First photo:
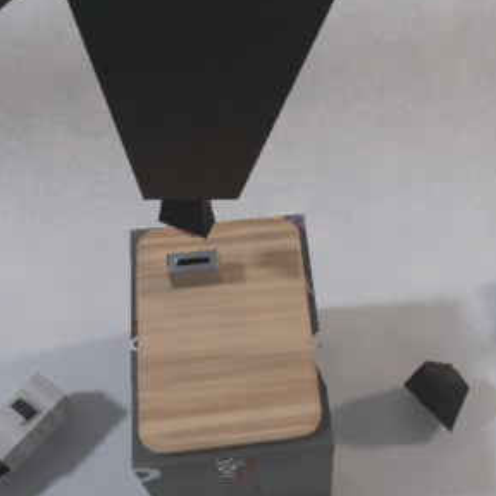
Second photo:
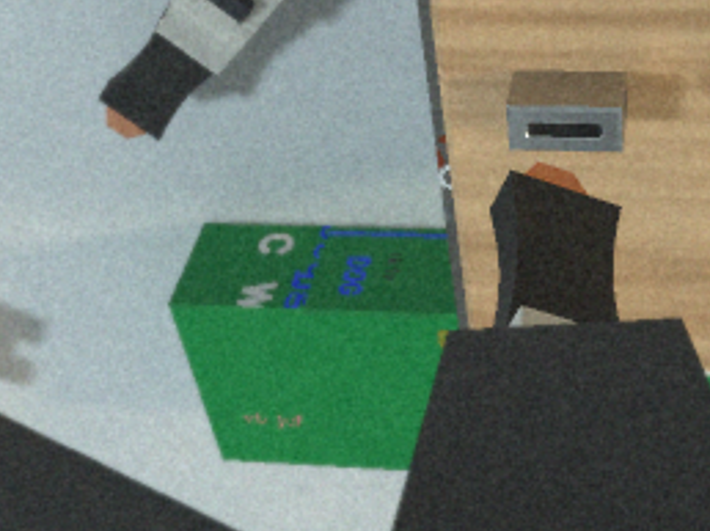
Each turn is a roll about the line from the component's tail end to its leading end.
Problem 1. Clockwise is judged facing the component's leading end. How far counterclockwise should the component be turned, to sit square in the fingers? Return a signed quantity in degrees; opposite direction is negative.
-26
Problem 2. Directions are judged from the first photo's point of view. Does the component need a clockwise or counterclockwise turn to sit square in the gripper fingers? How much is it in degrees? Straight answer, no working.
26° counterclockwise
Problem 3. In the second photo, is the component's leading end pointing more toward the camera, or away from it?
away
